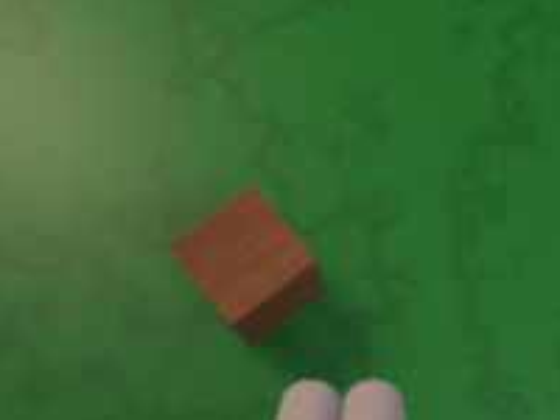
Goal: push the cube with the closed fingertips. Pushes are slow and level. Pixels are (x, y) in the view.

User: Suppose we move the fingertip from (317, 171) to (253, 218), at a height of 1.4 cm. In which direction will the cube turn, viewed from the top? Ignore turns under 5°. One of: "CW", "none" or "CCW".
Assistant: CCW
